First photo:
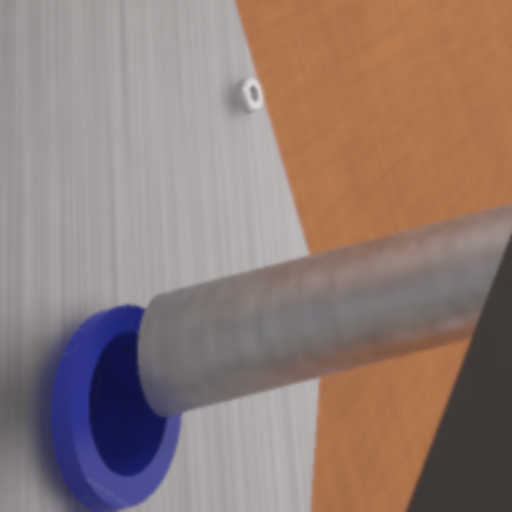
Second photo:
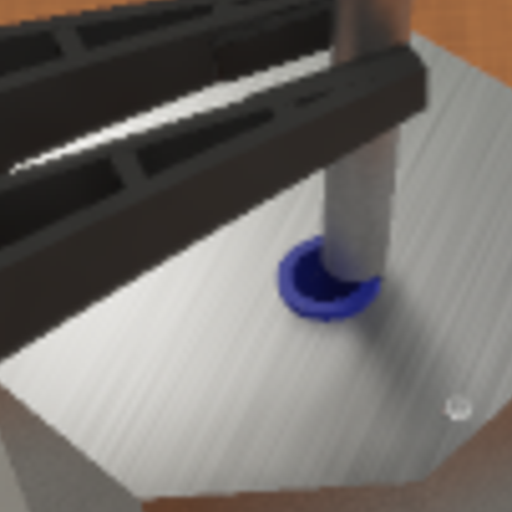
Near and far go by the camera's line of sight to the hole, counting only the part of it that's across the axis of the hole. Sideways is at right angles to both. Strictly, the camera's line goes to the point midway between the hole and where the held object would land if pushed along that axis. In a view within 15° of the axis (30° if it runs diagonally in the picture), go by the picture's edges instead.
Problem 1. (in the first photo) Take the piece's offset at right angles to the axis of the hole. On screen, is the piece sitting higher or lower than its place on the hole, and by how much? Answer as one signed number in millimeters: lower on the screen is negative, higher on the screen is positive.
+3.1 mm

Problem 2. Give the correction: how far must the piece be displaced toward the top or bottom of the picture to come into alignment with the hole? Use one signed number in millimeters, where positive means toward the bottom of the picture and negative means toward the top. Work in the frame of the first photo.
+3.1 mm

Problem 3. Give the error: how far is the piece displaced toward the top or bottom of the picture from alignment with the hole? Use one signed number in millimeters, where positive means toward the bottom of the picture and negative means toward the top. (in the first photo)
-3.1 mm

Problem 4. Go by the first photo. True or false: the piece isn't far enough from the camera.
False

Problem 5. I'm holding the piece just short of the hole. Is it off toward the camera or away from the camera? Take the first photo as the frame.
It's off away from the camera.

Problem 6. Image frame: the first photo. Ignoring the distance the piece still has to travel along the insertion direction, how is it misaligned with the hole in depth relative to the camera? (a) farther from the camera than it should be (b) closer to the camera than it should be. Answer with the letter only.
a

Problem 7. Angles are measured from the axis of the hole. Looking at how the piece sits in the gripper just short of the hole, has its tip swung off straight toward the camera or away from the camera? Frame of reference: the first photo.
Its tip has swung 8° toward the camera.

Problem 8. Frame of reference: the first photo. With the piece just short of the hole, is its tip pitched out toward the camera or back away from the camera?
Out toward the camera

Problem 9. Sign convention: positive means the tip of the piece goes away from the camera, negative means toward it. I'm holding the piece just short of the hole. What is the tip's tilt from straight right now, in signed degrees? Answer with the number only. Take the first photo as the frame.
-8
